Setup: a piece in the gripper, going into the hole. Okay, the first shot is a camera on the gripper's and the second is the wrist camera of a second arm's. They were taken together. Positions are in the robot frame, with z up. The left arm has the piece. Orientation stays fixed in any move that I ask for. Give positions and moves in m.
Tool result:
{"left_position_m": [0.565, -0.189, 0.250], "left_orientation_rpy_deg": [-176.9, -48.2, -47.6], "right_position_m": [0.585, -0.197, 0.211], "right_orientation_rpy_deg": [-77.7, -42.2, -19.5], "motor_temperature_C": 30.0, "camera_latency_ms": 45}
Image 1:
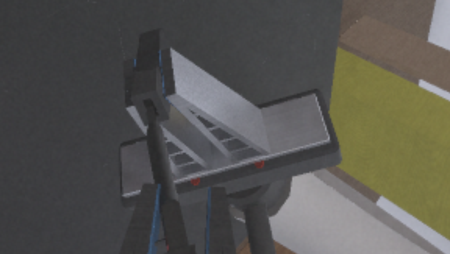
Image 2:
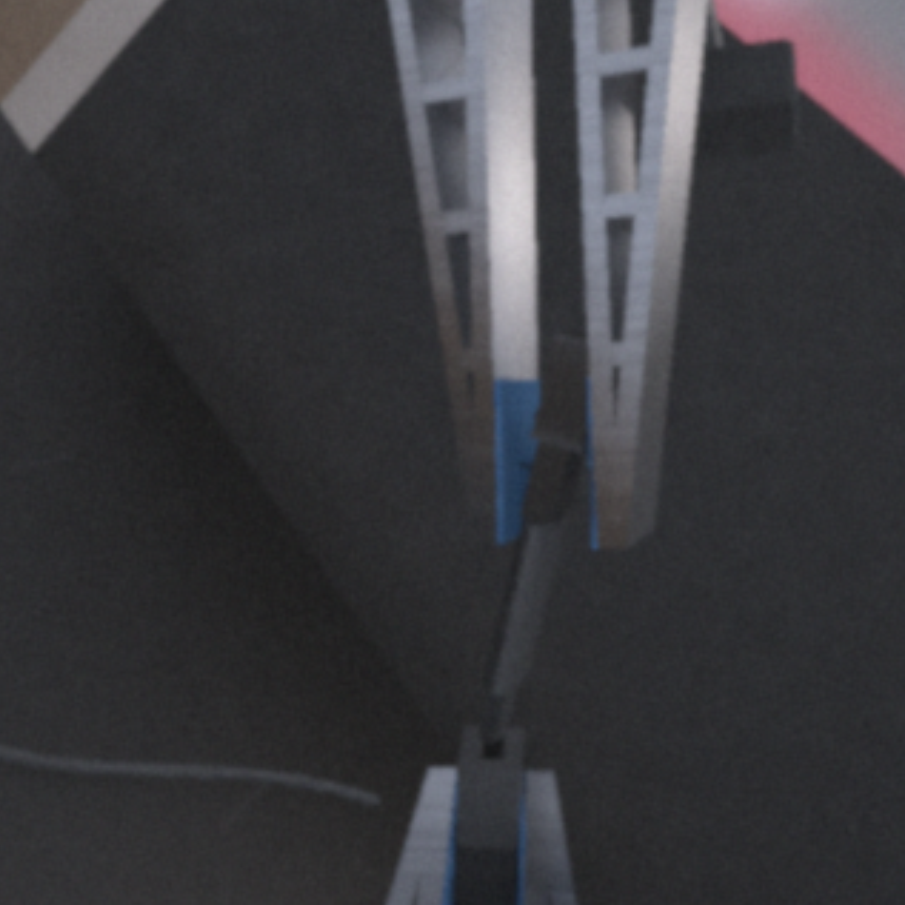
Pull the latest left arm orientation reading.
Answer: [-176.9, -48.2, -47.6]
